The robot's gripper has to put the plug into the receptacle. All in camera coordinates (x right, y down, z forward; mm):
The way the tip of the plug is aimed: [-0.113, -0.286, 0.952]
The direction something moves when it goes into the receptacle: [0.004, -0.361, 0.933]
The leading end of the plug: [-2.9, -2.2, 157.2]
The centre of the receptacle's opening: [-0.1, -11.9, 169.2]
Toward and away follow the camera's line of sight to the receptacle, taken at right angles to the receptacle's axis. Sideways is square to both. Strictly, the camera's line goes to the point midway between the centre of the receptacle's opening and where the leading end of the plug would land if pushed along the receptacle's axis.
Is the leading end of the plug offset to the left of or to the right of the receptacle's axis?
Left
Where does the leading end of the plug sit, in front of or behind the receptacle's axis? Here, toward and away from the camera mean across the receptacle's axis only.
Behind
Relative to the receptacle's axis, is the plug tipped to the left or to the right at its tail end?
Right
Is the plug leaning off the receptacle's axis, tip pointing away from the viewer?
Yes
